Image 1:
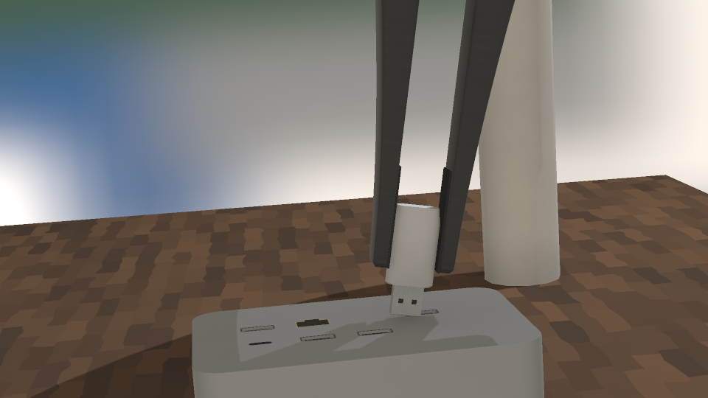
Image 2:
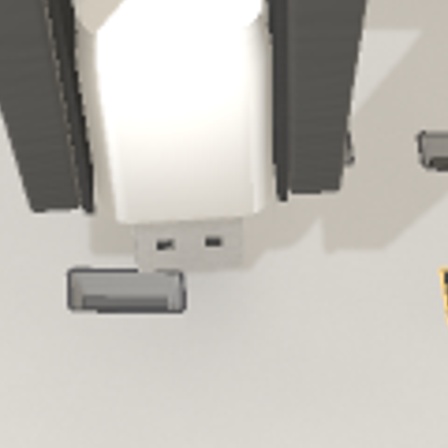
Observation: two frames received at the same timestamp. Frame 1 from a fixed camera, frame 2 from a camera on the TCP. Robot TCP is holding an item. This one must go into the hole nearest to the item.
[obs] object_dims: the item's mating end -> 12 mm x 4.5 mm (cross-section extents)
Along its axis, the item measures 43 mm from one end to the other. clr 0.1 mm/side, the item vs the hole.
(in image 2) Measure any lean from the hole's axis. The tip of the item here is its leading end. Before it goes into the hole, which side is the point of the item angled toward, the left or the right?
It's angled toward the right.

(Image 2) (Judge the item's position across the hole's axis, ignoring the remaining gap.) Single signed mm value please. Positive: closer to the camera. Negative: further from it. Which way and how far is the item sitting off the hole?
-6

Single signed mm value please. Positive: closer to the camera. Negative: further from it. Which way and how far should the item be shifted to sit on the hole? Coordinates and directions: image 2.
6

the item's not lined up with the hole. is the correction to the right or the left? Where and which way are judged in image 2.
to the left

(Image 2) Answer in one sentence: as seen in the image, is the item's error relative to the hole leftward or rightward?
Its error is rightward.

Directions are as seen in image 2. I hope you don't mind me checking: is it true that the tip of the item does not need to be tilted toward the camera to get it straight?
No

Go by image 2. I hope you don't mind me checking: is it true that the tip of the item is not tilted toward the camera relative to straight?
Yes

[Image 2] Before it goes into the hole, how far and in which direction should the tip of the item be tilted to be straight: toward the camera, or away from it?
3° toward the camera
